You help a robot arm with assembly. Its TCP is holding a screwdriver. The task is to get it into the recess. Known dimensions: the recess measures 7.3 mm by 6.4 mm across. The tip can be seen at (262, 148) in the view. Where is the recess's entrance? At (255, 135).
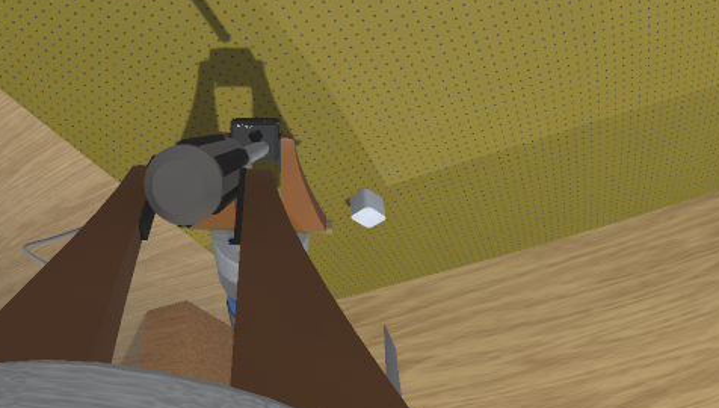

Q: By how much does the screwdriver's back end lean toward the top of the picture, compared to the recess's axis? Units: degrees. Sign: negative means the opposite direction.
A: +3
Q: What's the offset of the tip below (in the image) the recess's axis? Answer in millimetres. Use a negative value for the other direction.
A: +3
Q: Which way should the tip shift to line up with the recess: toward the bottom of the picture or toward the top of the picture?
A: Up
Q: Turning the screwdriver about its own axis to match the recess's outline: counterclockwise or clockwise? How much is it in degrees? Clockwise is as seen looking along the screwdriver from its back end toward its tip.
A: Hard to tell from this view: somewhere between 26° clockwise and 2° counterclockwise. A closer look or another angle would help.
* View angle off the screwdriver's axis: 9°
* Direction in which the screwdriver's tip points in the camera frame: [0.13, -0.26, 0.96]
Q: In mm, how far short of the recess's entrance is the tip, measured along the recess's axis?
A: Can't tell exactly from nearly end-on: roughly 12 to 39 mm. A look from the side would settle it.
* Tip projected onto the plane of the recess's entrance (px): (266, 141)
